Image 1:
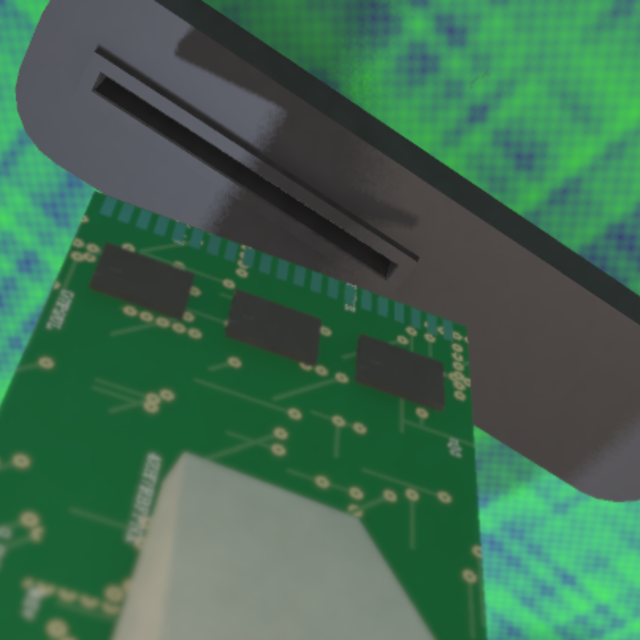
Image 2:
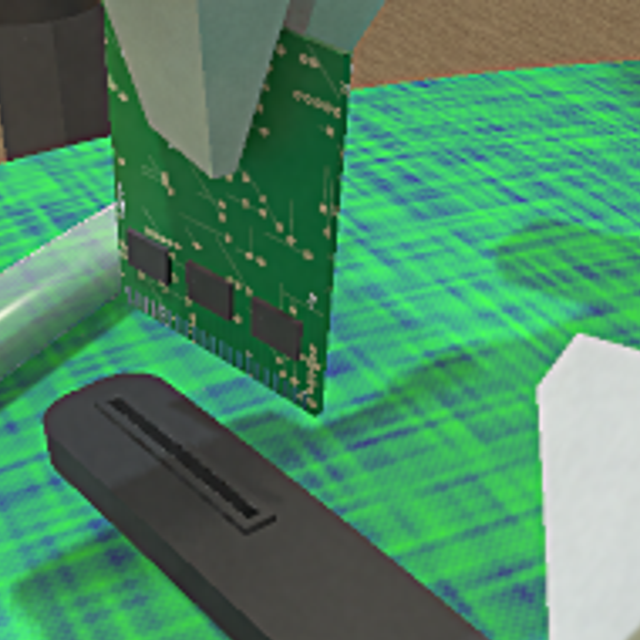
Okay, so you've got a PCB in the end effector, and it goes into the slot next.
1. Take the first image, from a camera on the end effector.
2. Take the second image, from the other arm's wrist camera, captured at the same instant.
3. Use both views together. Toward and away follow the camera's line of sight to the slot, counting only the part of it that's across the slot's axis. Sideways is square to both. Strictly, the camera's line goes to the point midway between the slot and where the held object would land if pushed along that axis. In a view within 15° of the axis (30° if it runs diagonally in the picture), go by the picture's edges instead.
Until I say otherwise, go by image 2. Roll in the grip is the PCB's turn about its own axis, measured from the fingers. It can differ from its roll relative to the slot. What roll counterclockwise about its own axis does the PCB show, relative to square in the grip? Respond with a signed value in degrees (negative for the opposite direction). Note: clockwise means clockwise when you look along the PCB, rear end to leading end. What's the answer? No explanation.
+10
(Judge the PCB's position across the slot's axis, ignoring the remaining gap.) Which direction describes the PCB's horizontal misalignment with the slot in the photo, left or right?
Right
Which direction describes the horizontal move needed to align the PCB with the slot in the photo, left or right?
Left
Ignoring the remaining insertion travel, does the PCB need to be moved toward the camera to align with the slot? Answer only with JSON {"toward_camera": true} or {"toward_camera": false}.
{"toward_camera": false}
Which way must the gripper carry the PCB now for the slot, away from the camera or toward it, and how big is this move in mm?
Away from the camera, 3.8 mm.
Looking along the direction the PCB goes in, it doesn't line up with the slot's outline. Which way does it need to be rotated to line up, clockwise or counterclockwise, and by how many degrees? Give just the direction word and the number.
clockwise 10
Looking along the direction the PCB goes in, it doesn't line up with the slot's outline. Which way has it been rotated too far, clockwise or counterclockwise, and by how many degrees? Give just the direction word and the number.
counterclockwise 10
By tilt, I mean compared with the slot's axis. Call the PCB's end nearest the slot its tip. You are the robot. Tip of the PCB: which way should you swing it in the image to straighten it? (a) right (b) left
a
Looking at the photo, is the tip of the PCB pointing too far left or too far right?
It's pointing too far left.
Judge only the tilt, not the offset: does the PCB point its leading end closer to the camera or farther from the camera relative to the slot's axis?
farther
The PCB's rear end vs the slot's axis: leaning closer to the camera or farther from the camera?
closer
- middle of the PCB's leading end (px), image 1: (283, 265)
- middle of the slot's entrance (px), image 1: (248, 180)
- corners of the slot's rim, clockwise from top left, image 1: (101, 74), (397, 265), (386, 279), (93, 90)
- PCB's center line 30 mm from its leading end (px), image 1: (254, 446)
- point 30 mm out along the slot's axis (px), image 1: (192, 291)
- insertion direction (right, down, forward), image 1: [0.21, -0.62, 0.76]
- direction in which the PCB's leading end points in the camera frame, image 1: [0.12, -0.69, 0.71]
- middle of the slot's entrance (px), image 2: (178, 452)
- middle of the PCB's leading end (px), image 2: (217, 353)
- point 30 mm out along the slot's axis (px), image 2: (165, 308)
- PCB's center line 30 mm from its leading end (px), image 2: (216, 199)
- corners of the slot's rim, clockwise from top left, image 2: (107, 400), (118, 396), (259, 512), (247, 518)
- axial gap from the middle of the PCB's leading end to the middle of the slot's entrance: 0.0229 m
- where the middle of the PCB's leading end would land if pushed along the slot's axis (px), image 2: (223, 461)
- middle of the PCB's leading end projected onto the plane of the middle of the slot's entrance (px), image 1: (315, 182)
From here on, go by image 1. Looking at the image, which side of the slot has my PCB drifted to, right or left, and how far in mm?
Right, 8.0 mm
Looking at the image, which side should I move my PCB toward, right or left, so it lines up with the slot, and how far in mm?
Left, 8.0 mm
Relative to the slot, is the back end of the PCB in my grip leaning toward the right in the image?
Yes
